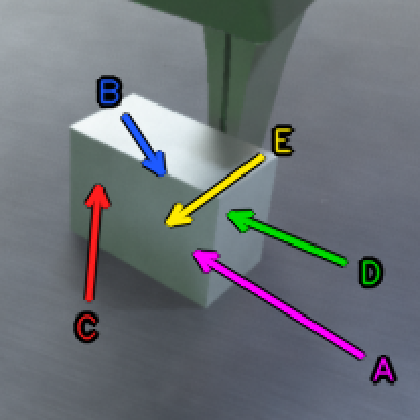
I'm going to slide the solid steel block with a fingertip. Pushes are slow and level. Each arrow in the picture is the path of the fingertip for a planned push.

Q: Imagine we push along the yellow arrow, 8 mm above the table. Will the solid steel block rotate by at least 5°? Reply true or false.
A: false
